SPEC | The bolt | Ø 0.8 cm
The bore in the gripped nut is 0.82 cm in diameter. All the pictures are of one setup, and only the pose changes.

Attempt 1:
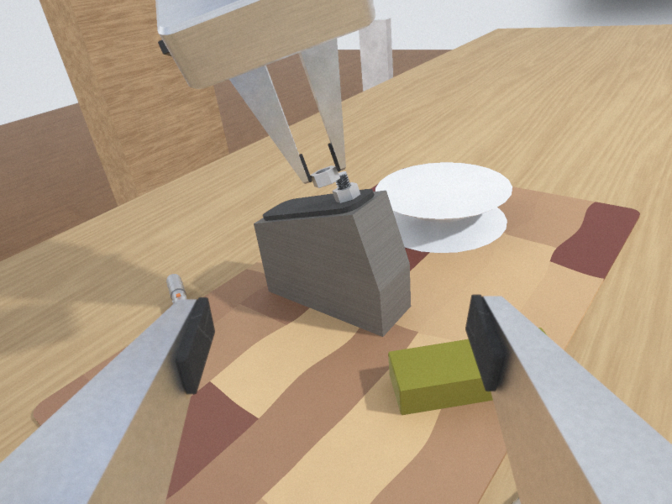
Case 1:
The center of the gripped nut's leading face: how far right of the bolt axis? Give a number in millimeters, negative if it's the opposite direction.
-8
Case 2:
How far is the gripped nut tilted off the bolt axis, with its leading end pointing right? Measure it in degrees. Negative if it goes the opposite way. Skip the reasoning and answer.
2
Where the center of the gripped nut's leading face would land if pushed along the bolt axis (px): (327, 183)
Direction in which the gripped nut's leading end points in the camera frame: [0.36, 0.87, 0.34]

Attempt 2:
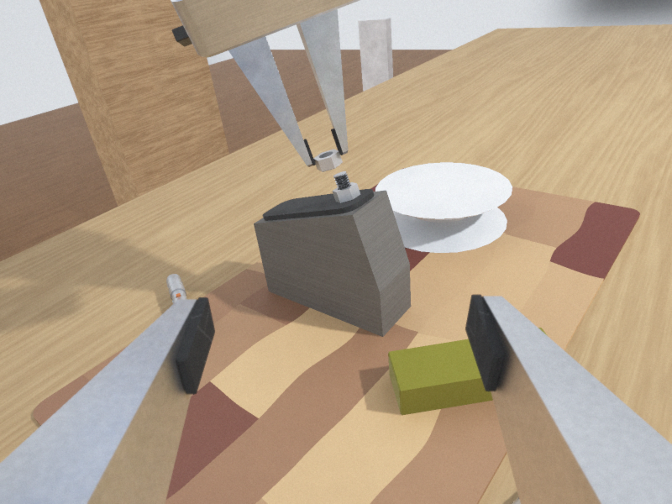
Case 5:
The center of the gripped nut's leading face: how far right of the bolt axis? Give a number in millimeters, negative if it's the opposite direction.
-4
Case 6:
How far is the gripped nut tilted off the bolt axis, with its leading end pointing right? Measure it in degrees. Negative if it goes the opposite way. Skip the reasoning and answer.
0
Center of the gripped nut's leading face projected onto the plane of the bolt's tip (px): (333, 176)
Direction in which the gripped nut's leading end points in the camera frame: [0.32, 0.83, 0.46]

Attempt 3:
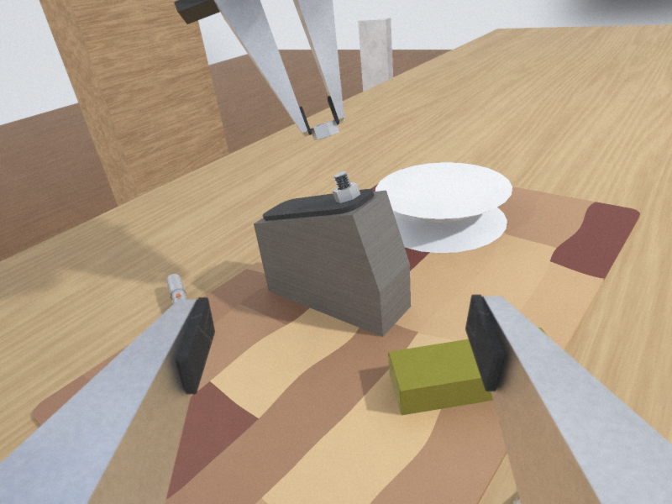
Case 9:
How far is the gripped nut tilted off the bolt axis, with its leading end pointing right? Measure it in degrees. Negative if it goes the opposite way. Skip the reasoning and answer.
0
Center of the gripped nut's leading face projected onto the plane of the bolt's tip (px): (339, 173)
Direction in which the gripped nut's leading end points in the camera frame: [0.34, 0.90, 0.29]

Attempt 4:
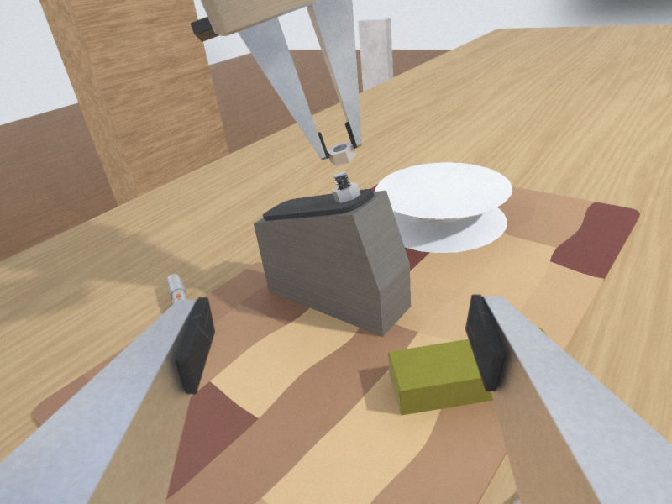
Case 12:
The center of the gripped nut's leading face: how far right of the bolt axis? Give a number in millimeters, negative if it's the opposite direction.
5
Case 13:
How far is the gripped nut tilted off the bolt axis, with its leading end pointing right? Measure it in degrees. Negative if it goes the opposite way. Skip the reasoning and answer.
0
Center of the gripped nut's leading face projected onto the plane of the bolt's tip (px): (347, 170)
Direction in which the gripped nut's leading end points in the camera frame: [0.31, 0.77, 0.55]

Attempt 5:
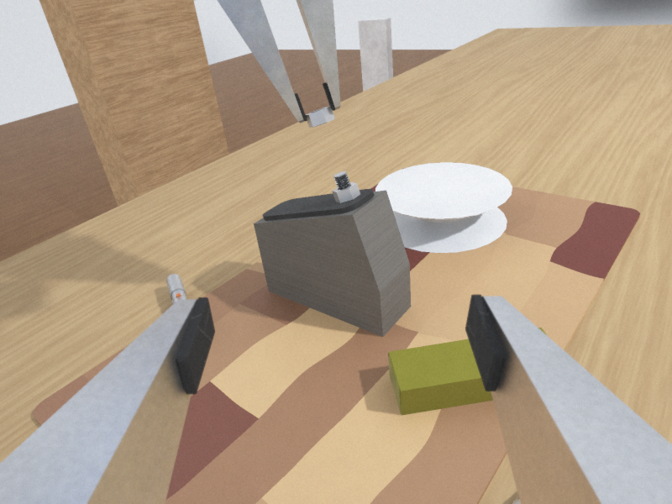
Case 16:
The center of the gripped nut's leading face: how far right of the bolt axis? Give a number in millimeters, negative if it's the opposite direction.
0
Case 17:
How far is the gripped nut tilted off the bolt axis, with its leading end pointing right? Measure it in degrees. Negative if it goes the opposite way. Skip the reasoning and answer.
0
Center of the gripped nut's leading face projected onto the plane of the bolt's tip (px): (339, 173)
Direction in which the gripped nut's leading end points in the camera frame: [0.33, 0.88, 0.34]

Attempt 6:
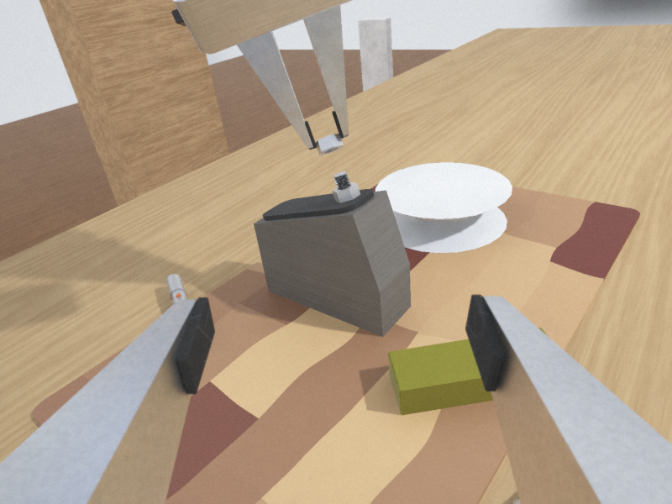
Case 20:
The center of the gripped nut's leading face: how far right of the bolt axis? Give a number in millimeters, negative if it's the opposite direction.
0
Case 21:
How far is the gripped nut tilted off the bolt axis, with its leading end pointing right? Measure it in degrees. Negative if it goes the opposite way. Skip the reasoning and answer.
0
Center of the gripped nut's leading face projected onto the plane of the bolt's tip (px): (339, 172)
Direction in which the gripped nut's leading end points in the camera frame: [0.33, 0.94, 0.04]

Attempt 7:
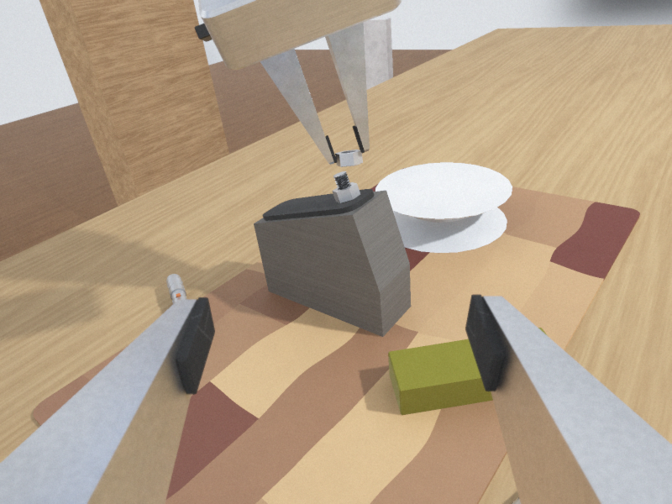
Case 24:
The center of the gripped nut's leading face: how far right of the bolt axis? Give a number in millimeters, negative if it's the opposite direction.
7
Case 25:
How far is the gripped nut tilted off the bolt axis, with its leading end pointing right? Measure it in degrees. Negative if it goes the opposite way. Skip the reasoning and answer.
-12
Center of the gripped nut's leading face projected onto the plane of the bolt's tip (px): (351, 169)
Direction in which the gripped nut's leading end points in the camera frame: [0.13, 0.94, 0.32]

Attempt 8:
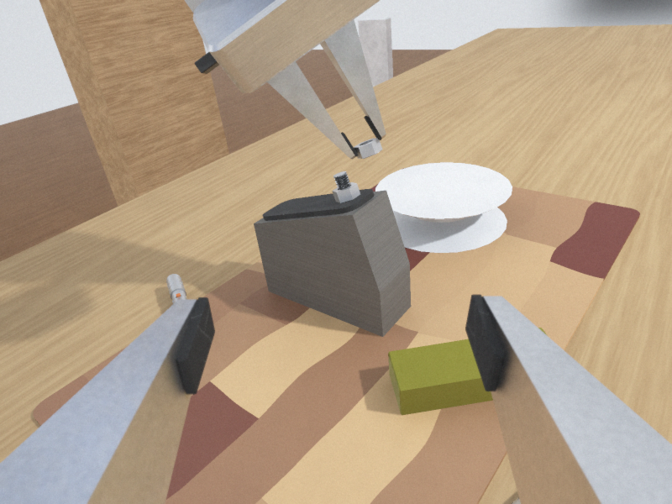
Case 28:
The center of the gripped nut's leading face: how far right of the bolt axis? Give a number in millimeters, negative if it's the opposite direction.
19
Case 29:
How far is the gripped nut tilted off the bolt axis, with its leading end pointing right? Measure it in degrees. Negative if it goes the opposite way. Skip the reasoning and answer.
2
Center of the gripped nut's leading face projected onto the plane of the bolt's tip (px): (372, 160)
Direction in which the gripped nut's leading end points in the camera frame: [0.37, 0.87, 0.34]
